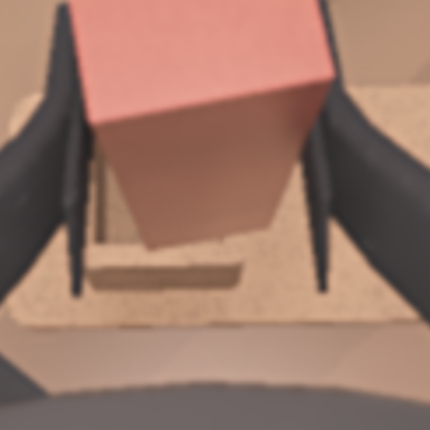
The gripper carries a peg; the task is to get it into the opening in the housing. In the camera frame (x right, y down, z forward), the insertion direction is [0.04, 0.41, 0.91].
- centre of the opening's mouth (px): (157, 177)
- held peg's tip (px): (196, 178)
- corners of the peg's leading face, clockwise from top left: (125, 129), (244, 107), (269, 229), (147, 252)
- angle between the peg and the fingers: 48°
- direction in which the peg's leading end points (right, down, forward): [0.04, 0.36, 0.93]

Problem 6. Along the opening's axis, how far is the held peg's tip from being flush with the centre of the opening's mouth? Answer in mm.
Can't tell exactly when looking along the axis: probably 6 to 29 mm. A look from the side would settle it.
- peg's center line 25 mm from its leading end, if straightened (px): (195, 141)
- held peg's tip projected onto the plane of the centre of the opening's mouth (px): (197, 199)

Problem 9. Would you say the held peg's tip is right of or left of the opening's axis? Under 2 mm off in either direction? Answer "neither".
right

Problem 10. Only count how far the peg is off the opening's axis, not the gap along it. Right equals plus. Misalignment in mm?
6.6 mm

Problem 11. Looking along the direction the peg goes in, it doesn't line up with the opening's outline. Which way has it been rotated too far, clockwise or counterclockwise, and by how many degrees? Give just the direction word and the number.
counterclockwise 9

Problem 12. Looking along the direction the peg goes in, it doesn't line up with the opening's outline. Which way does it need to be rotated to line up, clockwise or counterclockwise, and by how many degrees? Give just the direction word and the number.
clockwise 9

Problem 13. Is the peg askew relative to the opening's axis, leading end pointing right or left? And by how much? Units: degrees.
0°

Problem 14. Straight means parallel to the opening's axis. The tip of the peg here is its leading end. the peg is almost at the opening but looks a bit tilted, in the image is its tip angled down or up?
its tip is angled up.

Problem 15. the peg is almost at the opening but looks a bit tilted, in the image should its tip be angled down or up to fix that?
its tip should be angled down.

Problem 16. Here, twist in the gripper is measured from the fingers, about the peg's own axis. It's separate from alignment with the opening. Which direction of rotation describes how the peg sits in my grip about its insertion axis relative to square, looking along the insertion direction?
Counterclockwise

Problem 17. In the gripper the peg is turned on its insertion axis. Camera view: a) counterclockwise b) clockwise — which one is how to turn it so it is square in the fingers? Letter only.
b

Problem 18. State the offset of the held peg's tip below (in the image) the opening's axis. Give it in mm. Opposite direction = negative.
3.6

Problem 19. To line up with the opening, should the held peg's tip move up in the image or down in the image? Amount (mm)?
3.6 mm up
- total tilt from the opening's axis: 3°
